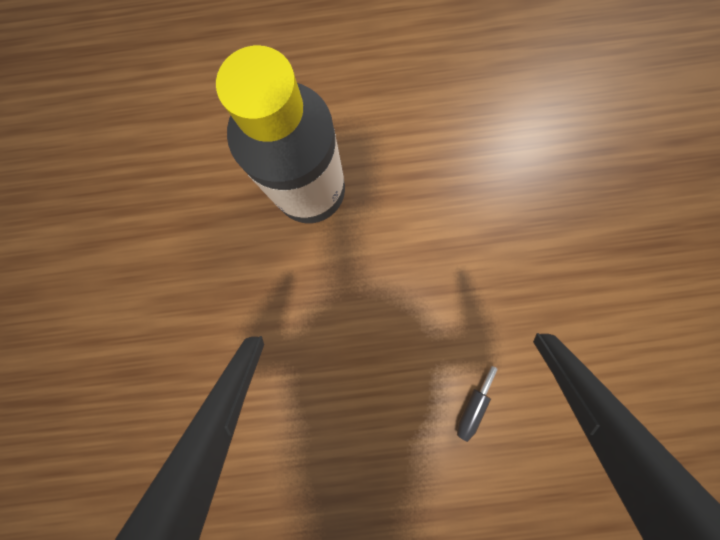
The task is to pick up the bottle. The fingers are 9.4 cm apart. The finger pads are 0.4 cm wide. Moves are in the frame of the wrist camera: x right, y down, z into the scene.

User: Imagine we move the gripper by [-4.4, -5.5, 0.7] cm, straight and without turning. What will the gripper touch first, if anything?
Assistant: Nothing
